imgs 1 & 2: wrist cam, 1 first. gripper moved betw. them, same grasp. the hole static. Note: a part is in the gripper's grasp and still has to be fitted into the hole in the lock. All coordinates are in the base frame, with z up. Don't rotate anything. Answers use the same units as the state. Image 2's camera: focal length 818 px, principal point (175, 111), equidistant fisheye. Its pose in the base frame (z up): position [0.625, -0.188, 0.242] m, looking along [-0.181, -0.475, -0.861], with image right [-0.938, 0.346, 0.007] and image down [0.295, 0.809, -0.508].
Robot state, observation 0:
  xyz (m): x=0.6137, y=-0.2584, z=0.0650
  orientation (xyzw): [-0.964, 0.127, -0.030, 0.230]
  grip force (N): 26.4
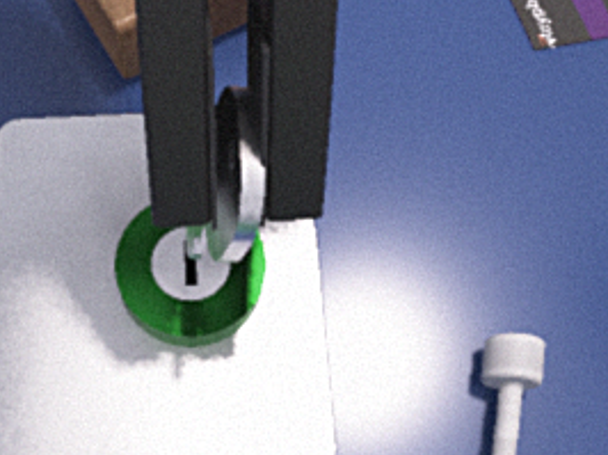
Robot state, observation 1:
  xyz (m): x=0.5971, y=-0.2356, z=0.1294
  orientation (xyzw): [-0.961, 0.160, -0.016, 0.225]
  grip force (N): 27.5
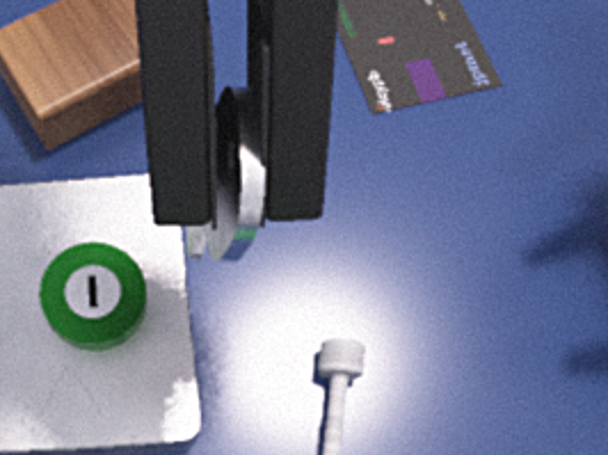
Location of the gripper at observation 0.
x=0.6137, y=-0.2584, z=0.0650

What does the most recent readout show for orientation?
[-0.961, 0.160, -0.016, 0.225]

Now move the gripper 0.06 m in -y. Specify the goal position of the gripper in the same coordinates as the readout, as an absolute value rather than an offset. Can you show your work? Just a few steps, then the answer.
Now at x=0.5971, y=-0.2356, z=0.1294
Move by x=0.0000, y=-0.0600, z=0.0000
x: 0.5971 + 0.0000 = 0.5971
y: -0.2356 - 0.0600 = -0.2956
z: 0.1294 + 0.0000 = 0.1294
Final answer: x=0.5971, y=-0.2956, z=0.1294
